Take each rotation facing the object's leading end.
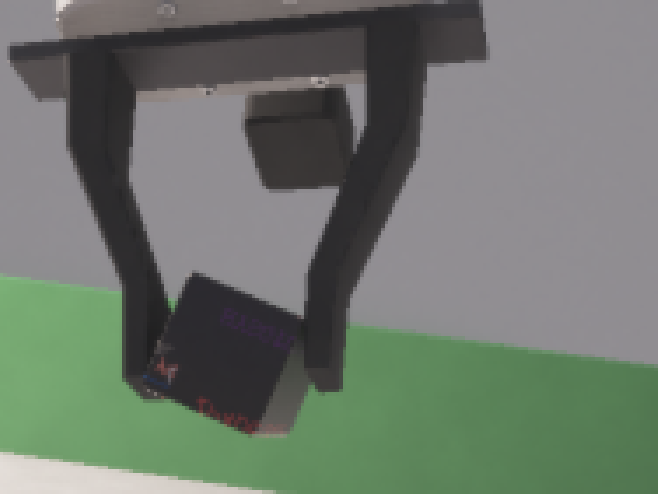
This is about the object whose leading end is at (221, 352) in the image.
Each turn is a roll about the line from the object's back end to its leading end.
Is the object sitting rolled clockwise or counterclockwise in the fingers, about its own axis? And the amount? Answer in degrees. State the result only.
clockwise, 26 deg
